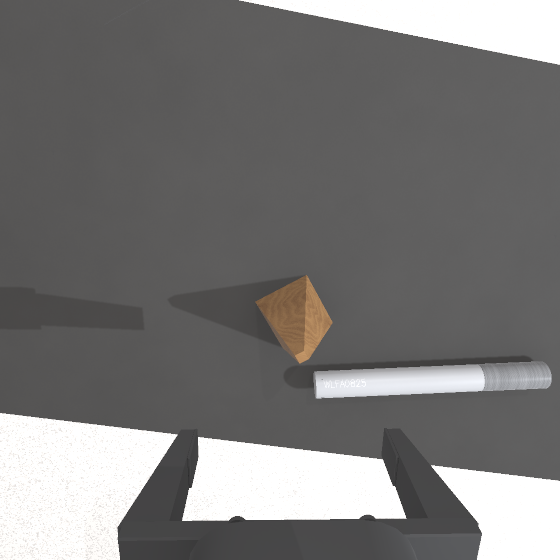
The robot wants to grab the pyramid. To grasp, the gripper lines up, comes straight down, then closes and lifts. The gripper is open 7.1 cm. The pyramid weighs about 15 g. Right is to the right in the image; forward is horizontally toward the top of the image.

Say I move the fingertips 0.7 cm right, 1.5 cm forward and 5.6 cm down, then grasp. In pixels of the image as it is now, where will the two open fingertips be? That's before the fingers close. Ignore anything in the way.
[228, 342] and [369, 342]

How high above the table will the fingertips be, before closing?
4.1 cm

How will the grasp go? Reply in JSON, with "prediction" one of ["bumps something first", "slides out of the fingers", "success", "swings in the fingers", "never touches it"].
{"prediction": "success"}

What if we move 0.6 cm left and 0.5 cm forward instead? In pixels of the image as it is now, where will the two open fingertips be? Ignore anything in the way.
[181, 431] and [368, 430]

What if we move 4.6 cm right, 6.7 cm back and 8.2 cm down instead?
[300, 444] and [413, 443]

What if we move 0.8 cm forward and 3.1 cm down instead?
[207, 382] and [366, 382]

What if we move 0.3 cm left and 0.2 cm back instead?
[190, 446] and [374, 445]
